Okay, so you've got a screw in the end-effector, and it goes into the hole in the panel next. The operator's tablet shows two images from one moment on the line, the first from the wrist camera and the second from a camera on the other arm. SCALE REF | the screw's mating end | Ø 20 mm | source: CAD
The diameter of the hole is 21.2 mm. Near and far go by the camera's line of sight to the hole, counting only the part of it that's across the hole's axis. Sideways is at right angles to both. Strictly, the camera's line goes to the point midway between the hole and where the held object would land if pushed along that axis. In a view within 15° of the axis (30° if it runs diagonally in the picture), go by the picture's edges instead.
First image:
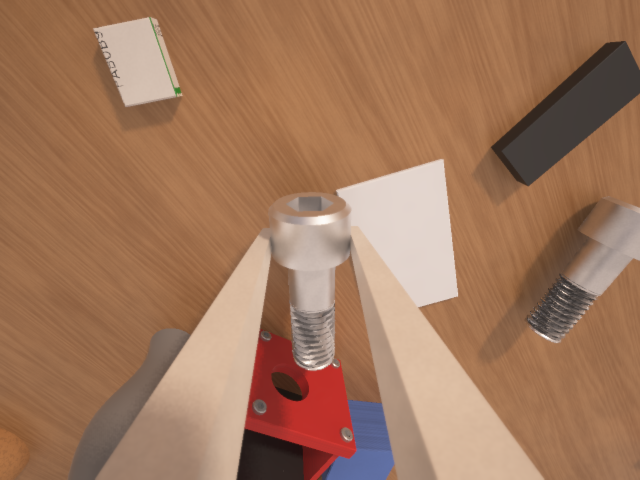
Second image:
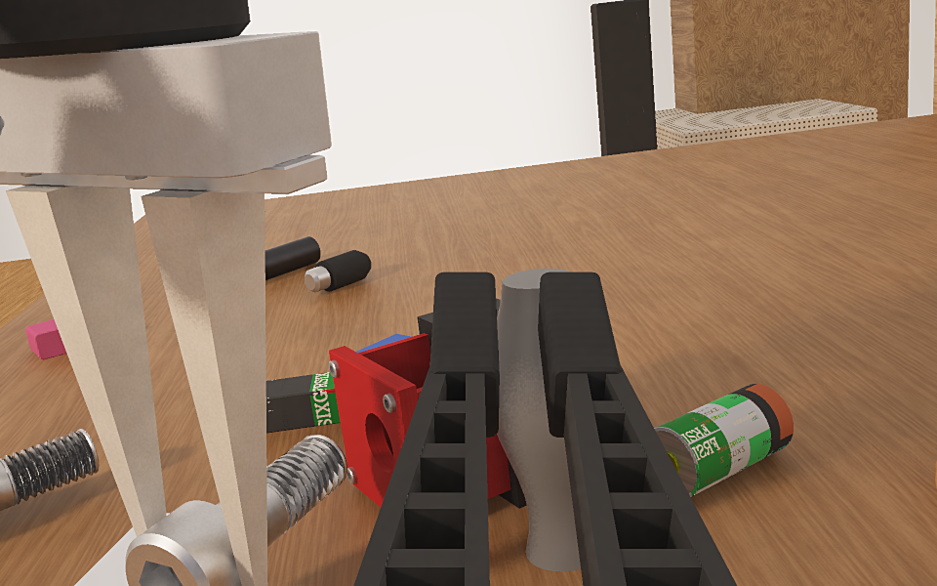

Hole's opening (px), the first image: [290, 381]
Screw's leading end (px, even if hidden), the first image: [313, 355]
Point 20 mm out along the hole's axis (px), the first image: [311, 354]
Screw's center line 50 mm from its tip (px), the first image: [311, 262]
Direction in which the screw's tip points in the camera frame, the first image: [0.01, 0.90, 0.44]
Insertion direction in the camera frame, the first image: [-0.52, 0.78, 0.34]
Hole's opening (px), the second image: [379, 442]
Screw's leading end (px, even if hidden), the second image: [324, 460]
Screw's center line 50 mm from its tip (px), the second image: [226, 538]
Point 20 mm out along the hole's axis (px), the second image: [325, 461]
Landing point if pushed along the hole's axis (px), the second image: [377, 441]
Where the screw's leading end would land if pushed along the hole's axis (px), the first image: [292, 382]
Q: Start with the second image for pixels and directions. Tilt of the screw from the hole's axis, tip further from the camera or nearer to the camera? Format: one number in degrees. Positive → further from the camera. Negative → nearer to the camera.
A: 29
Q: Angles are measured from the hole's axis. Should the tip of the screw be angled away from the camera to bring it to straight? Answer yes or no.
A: no
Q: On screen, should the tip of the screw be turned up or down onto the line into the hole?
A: down
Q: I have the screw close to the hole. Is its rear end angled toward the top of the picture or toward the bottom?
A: Bottom
